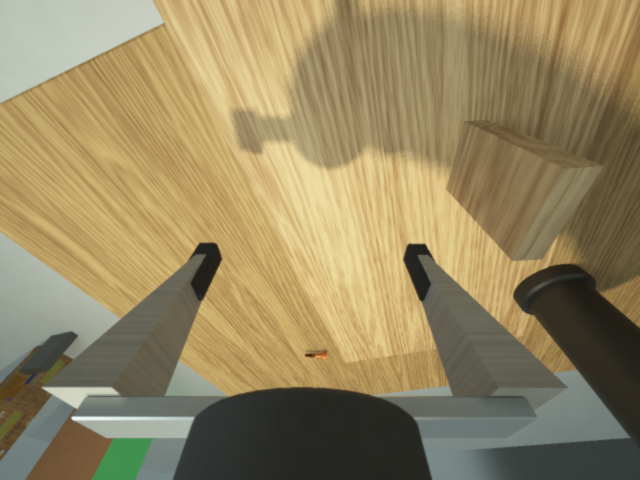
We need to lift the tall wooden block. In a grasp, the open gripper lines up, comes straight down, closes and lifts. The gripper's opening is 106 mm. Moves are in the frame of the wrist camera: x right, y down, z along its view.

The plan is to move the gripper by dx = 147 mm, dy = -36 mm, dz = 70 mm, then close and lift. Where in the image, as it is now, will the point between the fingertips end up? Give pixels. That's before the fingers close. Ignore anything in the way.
(485, 206)

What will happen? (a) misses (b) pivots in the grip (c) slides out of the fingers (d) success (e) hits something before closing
d

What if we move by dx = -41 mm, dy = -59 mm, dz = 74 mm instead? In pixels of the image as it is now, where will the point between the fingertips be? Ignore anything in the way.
(269, 180)

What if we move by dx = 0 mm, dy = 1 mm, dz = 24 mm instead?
(313, 251)

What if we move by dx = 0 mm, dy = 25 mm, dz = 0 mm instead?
(312, 295)

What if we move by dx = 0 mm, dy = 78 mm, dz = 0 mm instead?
(312, 387)

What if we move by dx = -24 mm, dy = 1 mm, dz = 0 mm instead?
(270, 254)

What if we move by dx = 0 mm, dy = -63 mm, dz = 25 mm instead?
(313, 157)

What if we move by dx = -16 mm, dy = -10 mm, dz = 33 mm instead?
(292, 235)

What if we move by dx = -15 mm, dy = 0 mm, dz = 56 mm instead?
(296, 248)
